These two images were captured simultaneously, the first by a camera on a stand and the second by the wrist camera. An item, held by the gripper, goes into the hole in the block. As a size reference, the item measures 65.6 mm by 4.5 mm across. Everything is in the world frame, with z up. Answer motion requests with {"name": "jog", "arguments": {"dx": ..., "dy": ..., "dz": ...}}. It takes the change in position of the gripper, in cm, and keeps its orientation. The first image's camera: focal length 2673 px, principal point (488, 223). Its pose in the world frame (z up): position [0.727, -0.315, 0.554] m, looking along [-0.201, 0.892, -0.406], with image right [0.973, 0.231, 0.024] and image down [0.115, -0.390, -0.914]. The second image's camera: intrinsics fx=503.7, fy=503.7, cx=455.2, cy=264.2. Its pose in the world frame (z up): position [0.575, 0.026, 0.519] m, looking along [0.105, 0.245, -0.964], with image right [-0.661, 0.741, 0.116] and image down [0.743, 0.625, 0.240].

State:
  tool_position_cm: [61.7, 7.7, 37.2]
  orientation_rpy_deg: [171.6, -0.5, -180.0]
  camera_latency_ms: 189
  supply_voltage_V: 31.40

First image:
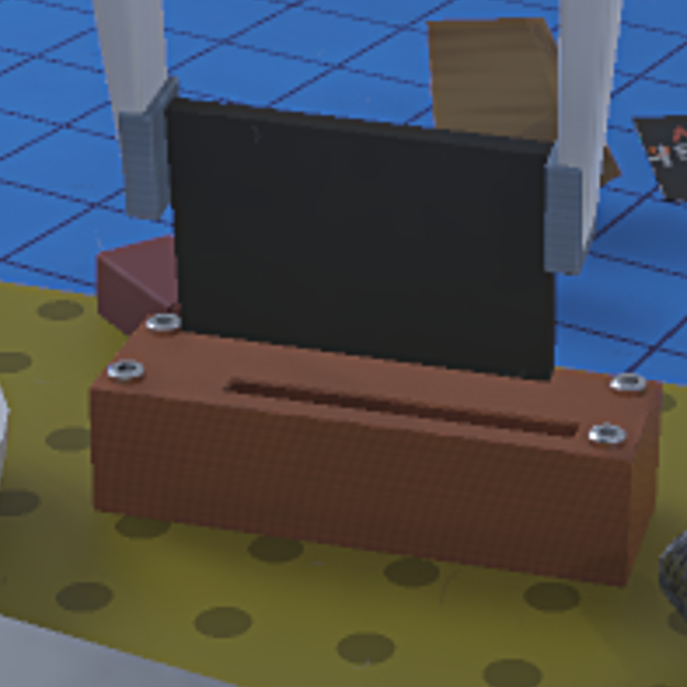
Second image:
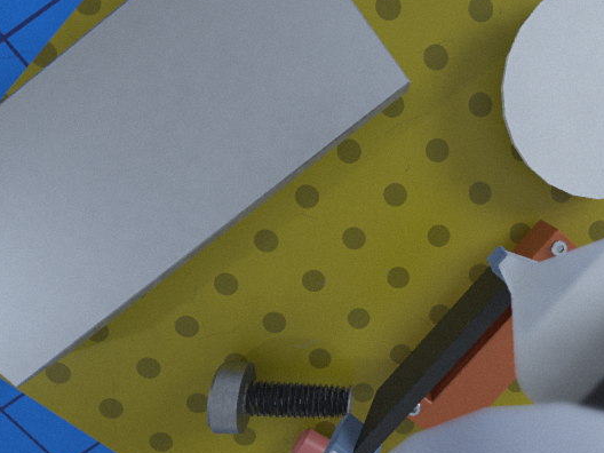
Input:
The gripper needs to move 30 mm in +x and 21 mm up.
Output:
{"name": "jog", "arguments": {"dx": 3.0, "dy": 0.0, "dz": 2.1}}

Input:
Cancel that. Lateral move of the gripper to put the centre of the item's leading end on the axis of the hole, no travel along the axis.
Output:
{"name": "jog", "arguments": {"dx": 0.0, "dy": 2.5, "dz": 0.0}}
